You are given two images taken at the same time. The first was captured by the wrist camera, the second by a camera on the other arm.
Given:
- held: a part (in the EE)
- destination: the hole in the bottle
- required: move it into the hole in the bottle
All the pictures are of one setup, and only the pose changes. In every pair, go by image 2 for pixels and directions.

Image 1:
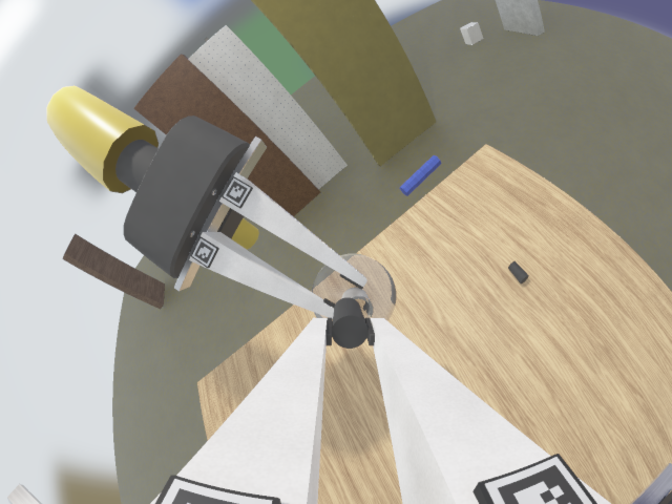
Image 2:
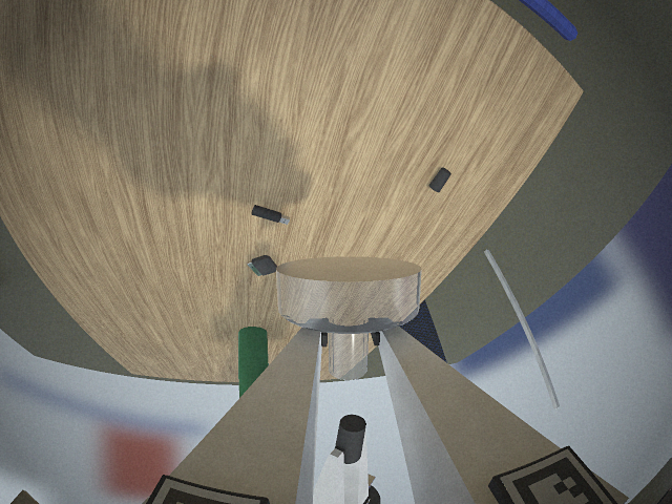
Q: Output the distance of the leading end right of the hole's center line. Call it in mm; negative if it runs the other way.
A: +3.6

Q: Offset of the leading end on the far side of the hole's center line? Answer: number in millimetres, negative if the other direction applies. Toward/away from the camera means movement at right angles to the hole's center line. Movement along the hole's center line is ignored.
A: -11.7
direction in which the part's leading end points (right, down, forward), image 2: [0.07, -0.98, -0.19]

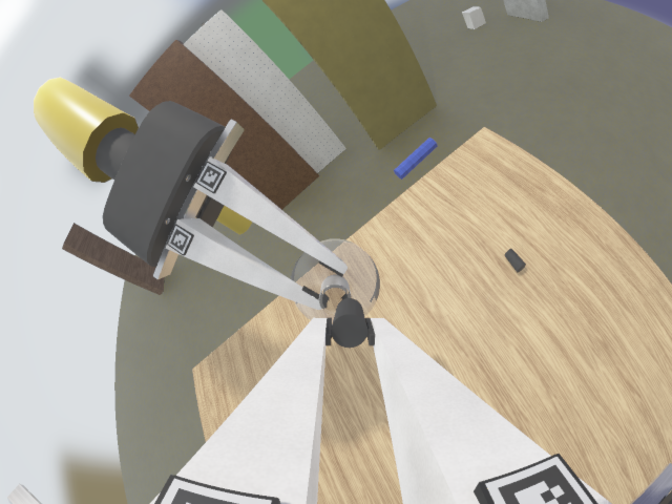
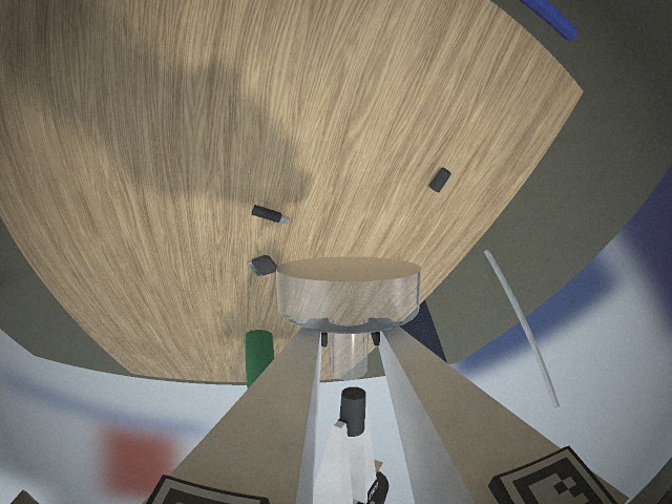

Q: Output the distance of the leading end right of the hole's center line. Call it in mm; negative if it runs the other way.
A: +3.7

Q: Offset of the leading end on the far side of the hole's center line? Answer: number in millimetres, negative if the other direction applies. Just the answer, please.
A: +7.0
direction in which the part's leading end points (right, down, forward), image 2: [0.02, -1.00, -0.10]

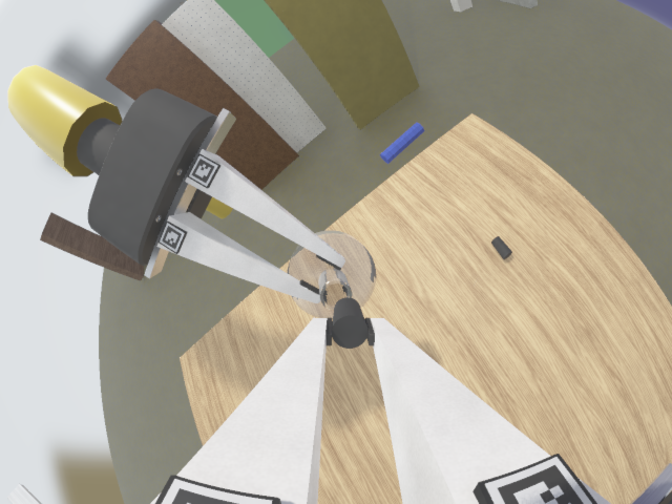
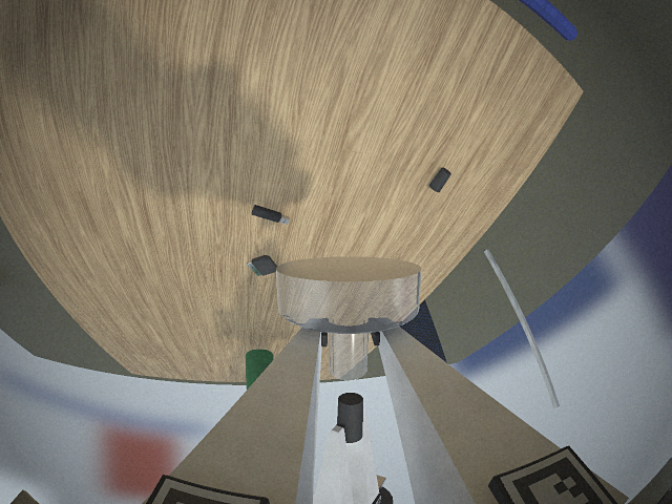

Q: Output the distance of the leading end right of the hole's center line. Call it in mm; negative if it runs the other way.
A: +1.9

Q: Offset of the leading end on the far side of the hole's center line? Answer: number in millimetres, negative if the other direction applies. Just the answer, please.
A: +3.9
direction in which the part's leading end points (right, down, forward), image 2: [-0.01, -1.00, -0.05]
